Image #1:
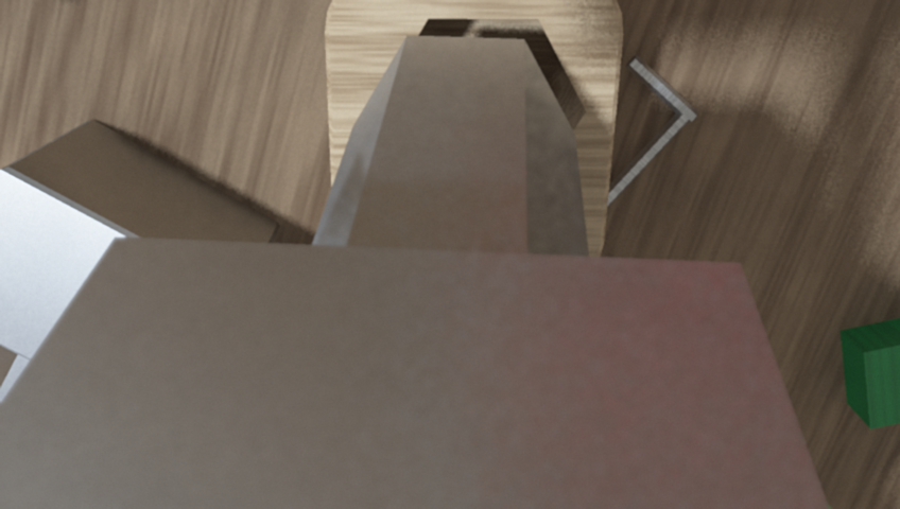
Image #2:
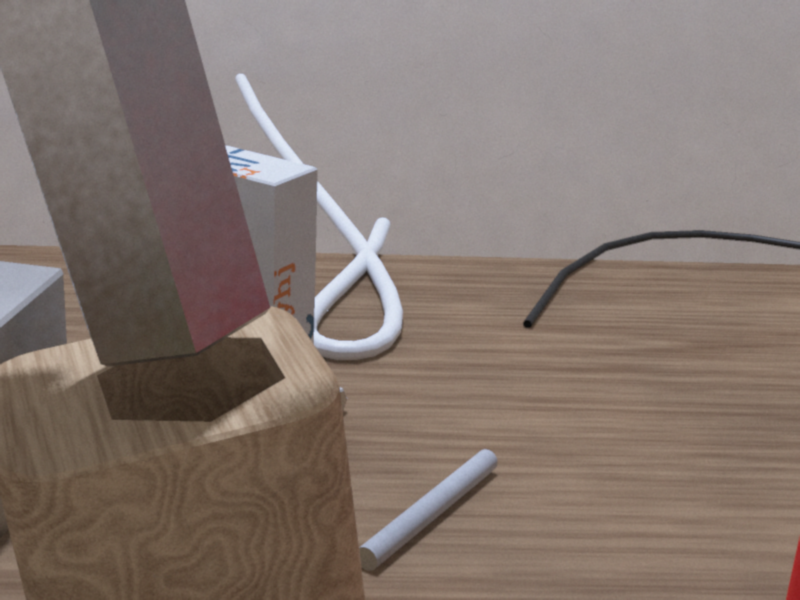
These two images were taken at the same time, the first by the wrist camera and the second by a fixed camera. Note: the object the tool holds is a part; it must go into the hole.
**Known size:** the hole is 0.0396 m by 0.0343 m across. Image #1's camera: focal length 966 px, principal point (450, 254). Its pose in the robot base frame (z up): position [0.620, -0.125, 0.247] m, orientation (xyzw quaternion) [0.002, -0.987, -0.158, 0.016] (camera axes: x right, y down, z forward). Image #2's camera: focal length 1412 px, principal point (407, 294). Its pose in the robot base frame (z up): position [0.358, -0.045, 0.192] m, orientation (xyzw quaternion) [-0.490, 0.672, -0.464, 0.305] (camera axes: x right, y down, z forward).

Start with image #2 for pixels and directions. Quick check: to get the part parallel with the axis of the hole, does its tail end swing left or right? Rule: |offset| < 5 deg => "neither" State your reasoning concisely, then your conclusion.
Tip at (179, 325)
50 mm back along its center line: (105, 83)
If it were straight, that would be at (137, 81)
The difference has a component of 32.3 px left
At about 5.51 px/mm, that's 32.3 / 5.51 = 5.9 mm
Its tail end leans asin(5.9 / 50) = 7° that way, so its tip points right
Answer: Right

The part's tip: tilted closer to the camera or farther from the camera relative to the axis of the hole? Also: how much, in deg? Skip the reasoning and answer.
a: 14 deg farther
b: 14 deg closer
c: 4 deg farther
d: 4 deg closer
d

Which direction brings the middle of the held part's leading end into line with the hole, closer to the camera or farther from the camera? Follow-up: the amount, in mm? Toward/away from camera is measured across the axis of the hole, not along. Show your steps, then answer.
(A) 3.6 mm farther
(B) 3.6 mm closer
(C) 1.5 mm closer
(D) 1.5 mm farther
Image #2: tip at (179, 325), hole at (190, 376)
Image #1: tip at (463, 127), hole at (480, 111)
Let g be the gap along the axis, d the offset away from image #2's camera, and s the offset to the right in image #2
s ≈ -0.3 mm
In image #2 it looks 10.4 mm out along the axis: 0.89 g + 0.46 d = 10.4
In image #1 it looks -3.5 mm across the axis (right is positive): -0.95 d + 0.32 s = -3.5
Solving: g = 9.8 mm, d = 3.6 mm
Answer: B
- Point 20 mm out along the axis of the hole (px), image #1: (487, 147)
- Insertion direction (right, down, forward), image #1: [-0.03, -0.44, 0.90]
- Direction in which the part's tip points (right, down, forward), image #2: [0.21, 0.90, 0.37]
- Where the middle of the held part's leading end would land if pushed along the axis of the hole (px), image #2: (186, 368)
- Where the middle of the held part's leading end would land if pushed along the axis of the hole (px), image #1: (461, 110)

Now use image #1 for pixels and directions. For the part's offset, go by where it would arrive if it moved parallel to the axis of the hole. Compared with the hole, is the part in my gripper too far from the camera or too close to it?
It's too close to the camera.
